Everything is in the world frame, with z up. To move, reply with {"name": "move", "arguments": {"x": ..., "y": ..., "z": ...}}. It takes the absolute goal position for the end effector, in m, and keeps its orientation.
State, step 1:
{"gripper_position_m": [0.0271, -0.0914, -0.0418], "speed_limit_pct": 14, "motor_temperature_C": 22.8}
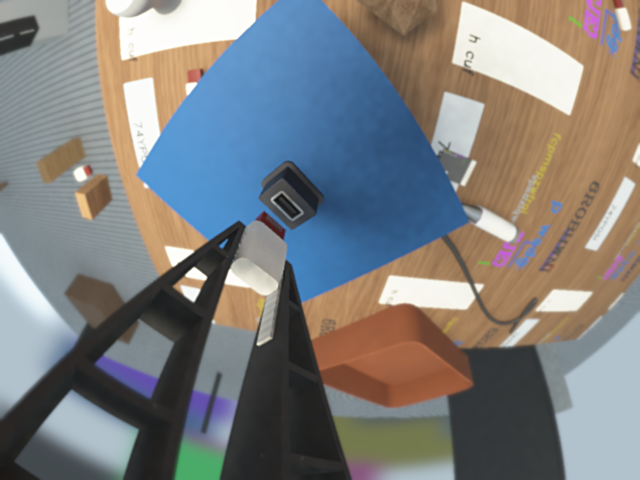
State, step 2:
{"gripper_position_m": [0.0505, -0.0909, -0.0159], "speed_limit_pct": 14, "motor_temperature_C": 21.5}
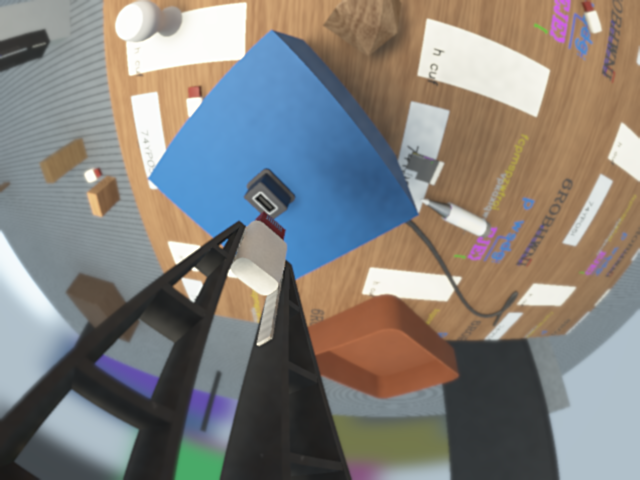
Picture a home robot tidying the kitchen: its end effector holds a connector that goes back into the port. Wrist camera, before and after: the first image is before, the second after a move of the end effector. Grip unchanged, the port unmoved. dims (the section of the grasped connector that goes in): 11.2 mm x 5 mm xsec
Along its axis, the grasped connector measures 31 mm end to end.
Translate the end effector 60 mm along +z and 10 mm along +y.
{"name": "move", "arguments": {"x": 0.0505, "y": -0.0809, "z": 0.0441}}
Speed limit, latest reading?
14%
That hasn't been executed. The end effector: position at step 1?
[0.0271, -0.0914, -0.0418]
